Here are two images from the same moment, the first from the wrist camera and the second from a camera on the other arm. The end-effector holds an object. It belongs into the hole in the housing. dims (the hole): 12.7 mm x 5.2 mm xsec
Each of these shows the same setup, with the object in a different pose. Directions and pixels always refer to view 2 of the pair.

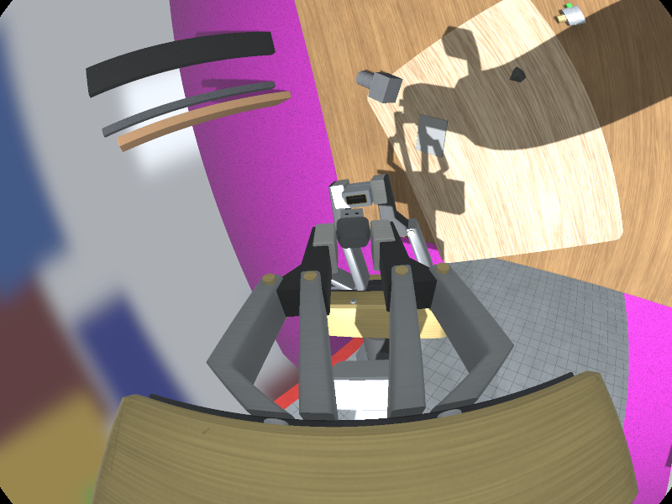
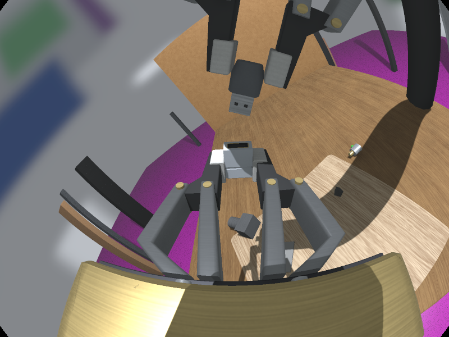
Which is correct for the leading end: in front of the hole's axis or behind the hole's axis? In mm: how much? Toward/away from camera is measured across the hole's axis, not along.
in front, 0.1 mm

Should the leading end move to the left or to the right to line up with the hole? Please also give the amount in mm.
left, 2.1 mm

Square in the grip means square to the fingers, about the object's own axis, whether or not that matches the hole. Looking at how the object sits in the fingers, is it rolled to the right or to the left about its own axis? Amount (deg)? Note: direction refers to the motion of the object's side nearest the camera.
0.0°
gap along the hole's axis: 21.8 mm

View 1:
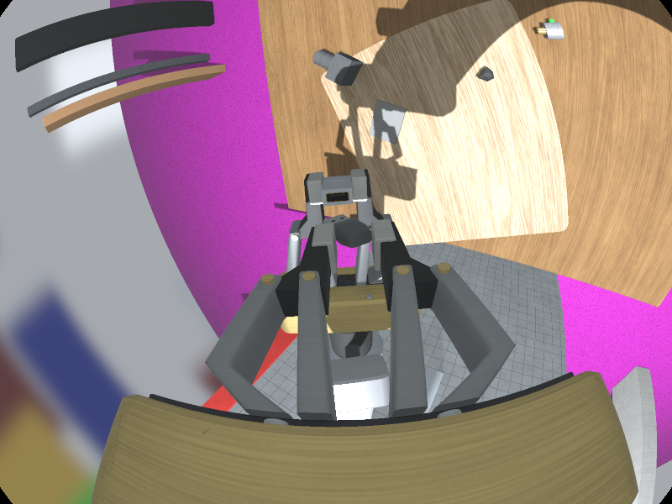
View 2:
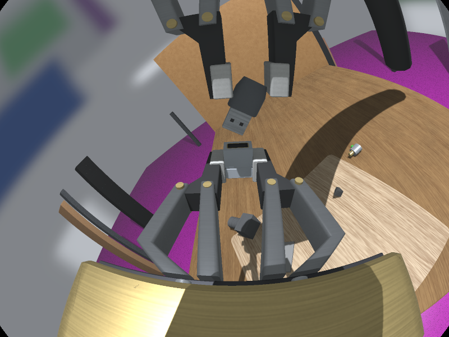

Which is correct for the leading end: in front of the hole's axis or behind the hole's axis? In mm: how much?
in front, 7.4 mm

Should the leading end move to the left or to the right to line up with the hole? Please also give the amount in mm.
right, 2.6 mm

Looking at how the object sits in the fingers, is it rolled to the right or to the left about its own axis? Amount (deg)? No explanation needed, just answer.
right, 1.9°
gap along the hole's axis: 14.2 mm
